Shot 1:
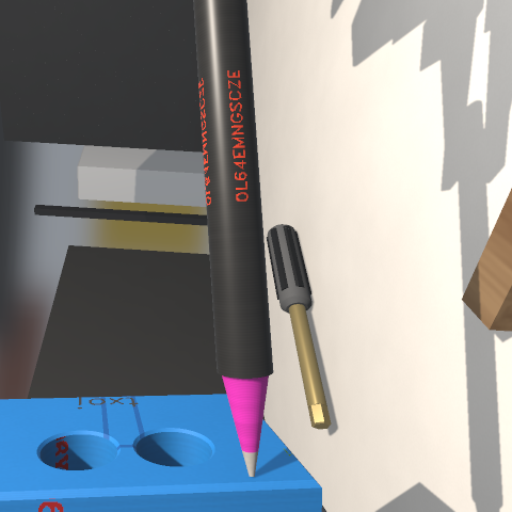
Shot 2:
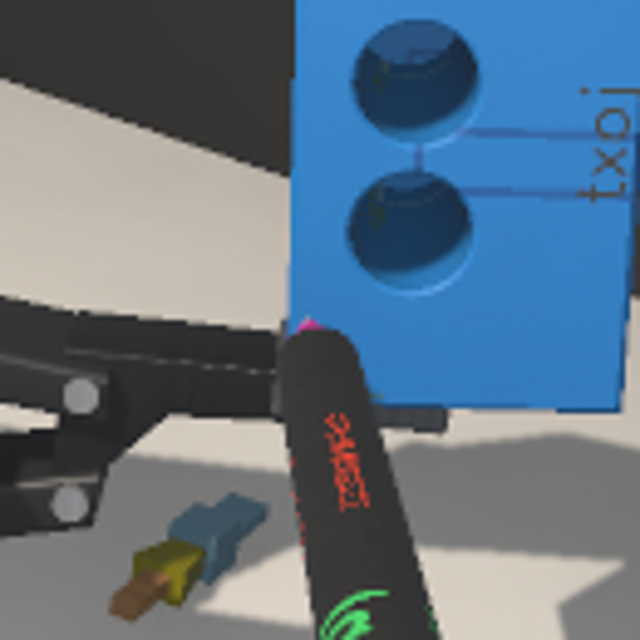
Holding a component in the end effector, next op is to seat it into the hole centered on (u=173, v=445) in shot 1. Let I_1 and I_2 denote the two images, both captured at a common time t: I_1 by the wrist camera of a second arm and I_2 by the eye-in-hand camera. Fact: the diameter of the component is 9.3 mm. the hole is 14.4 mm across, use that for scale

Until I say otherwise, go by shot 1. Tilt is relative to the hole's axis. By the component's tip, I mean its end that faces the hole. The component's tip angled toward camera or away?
toward
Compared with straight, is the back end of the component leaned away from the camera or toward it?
Away from the camera
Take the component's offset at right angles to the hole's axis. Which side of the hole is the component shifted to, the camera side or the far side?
The camera side, 8.6 mm.
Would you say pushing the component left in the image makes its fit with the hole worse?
No
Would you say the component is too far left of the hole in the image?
No
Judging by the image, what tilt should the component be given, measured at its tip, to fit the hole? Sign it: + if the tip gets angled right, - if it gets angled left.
-4°
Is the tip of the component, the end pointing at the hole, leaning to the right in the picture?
Yes
